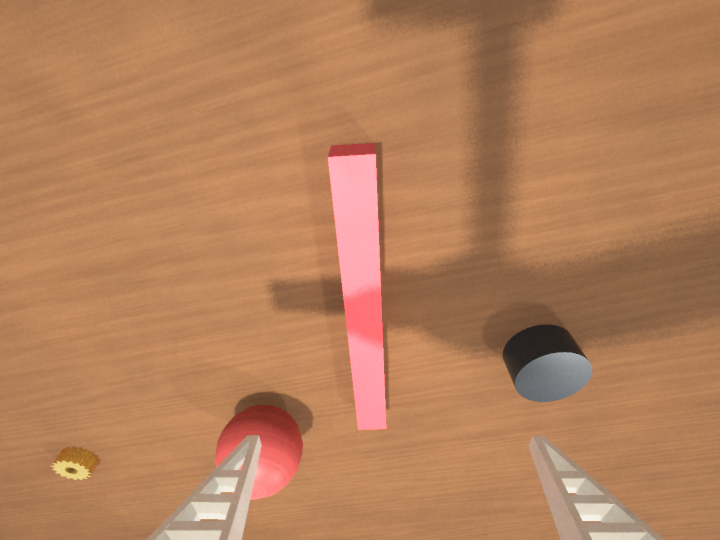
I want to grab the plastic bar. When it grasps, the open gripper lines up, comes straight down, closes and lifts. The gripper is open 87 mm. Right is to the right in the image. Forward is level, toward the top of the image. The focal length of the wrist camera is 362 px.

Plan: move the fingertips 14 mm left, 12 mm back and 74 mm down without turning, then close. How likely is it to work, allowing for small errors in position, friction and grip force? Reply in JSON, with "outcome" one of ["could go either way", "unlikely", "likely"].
{"outcome": "could go either way"}

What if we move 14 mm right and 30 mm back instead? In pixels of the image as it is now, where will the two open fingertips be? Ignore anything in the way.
[311, 486] and [549, 487]

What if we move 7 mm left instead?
[237, 440] and [507, 440]
